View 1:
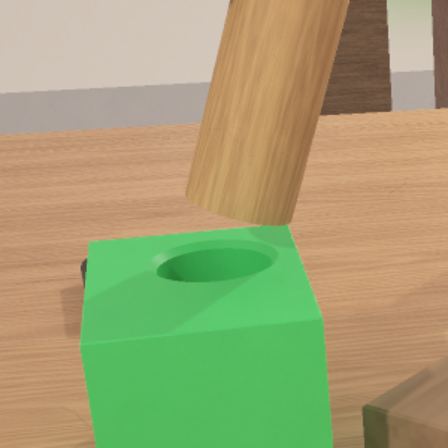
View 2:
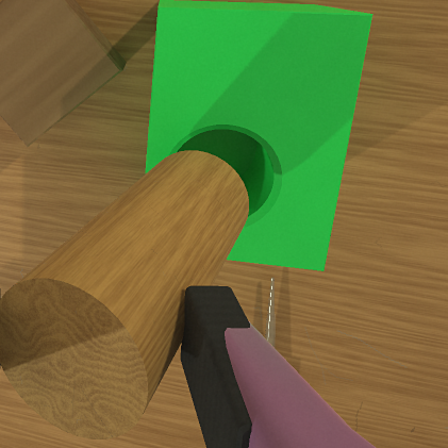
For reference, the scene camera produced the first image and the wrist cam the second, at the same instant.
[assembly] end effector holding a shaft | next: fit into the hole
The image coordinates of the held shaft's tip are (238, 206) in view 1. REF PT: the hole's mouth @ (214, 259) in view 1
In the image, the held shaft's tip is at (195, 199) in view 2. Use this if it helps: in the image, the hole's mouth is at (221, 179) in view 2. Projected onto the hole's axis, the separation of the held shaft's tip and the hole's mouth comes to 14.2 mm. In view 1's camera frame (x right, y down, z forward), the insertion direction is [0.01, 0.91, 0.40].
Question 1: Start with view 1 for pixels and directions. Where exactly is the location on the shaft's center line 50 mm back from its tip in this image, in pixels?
(282, 29)
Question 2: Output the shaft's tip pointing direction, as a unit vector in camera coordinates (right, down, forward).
[-0.30, 0.91, 0.30]
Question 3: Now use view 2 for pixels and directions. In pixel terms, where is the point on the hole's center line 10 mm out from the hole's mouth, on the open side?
(224, 191)
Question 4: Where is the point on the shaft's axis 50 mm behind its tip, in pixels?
(129, 279)
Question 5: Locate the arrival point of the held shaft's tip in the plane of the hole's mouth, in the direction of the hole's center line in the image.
(193, 182)
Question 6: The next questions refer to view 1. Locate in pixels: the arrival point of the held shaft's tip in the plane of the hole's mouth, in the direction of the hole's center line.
(243, 255)
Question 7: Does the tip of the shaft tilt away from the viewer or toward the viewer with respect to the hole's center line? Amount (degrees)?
toward, 1°
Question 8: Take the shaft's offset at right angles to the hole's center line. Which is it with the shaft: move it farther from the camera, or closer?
Move it closer to the camera, 2 mm.
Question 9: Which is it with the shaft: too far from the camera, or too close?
Too far from the camera, 2 mm.
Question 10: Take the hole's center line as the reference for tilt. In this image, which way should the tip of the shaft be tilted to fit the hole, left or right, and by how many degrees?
Right, 19 degrees
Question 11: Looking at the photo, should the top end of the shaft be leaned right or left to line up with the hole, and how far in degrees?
Left, 19°
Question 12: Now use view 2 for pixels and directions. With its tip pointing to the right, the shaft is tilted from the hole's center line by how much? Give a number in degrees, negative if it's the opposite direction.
+18
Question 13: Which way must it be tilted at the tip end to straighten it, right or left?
left
